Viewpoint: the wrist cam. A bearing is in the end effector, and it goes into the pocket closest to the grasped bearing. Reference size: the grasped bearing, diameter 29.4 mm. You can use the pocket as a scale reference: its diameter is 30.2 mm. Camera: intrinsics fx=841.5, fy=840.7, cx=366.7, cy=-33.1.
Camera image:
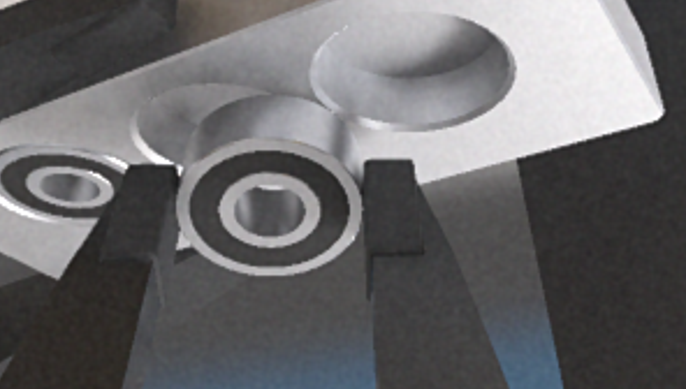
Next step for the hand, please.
Swing the bearing's rear end 18° farther from the camera, pivoting on its leading end. Move the bearing 9 mm left and 1 mm farther from the camera. Then push it straight in.
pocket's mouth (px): (225,137)
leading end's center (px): (273,164)
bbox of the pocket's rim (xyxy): [136, 87, 313, 180]
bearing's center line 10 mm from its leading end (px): (270,209)
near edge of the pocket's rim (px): (228,87)
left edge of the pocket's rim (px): (135,130)
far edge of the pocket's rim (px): (222,180)
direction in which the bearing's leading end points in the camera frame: [-0.04, -0.49, 0.87]
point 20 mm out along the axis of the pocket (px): (210,250)
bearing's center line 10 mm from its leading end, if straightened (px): (268,221)
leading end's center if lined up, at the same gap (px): (221,165)
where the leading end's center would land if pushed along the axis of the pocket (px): (276,137)
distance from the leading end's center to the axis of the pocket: 9 mm
